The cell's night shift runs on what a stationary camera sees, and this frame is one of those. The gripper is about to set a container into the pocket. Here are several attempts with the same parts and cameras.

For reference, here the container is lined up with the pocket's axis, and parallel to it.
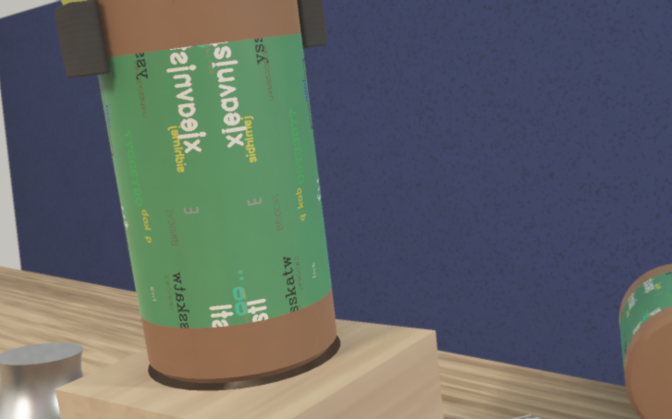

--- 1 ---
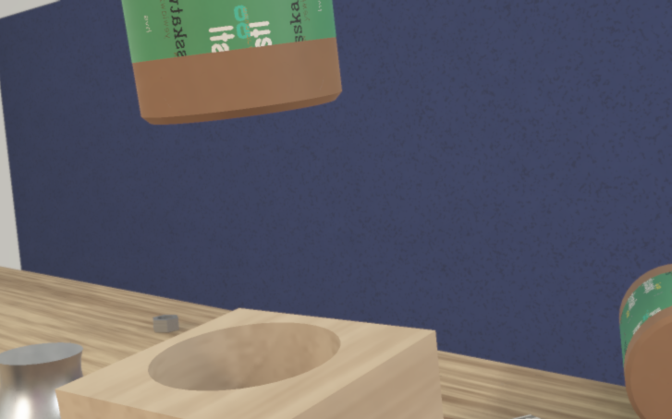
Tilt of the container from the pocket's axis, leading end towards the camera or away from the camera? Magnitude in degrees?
0°
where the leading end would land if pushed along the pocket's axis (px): (276, 348)

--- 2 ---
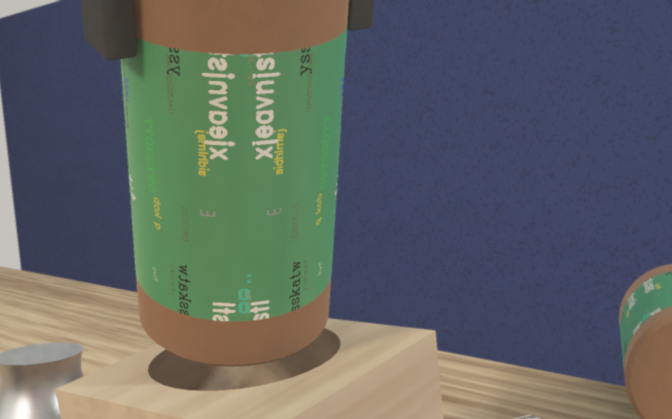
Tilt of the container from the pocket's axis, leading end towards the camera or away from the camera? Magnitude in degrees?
18° away
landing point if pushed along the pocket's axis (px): (240, 350)

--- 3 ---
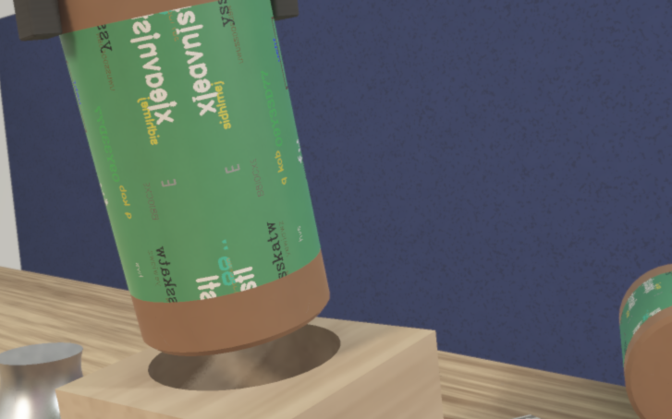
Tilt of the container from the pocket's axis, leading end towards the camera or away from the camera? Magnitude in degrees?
2° away
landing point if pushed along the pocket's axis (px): (242, 354)
